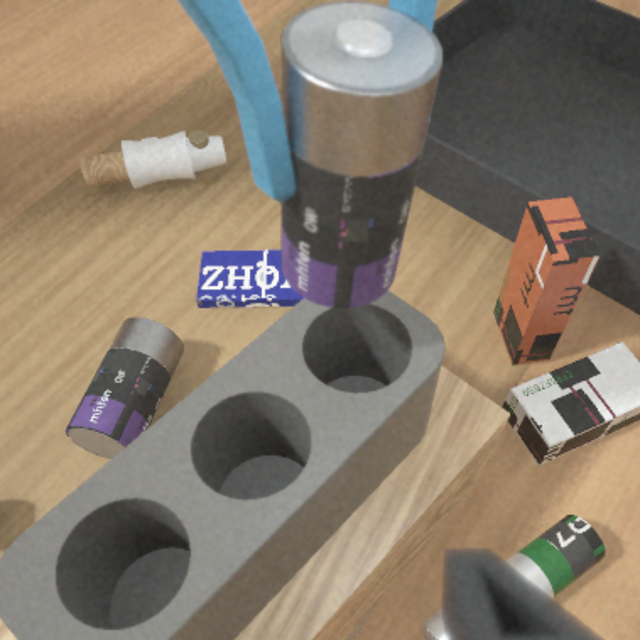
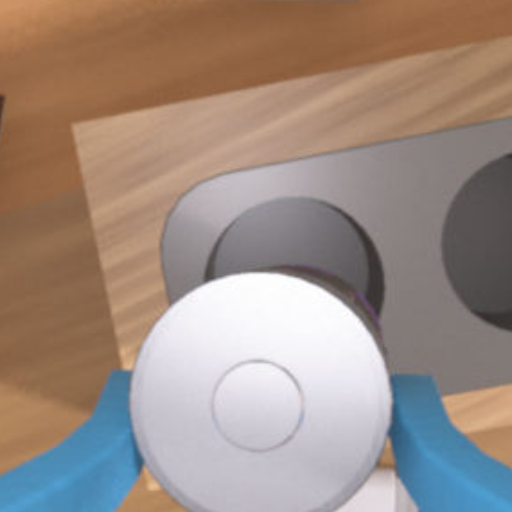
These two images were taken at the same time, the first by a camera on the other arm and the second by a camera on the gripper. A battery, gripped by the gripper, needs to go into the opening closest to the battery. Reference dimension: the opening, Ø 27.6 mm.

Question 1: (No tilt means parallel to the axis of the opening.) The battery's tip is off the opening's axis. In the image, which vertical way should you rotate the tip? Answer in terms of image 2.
Up

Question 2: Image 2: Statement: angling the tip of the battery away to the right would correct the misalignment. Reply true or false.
false

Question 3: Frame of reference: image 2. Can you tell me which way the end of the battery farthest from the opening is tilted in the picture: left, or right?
Left

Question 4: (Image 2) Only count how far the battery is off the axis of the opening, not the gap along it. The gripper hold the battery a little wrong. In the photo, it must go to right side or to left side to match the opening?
Right side

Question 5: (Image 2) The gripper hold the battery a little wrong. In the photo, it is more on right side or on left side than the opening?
Left side

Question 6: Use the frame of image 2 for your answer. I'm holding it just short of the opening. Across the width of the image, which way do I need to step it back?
To the right.

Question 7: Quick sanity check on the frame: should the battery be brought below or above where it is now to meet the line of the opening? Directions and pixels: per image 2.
Above

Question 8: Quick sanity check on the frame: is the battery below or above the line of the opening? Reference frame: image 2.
Below
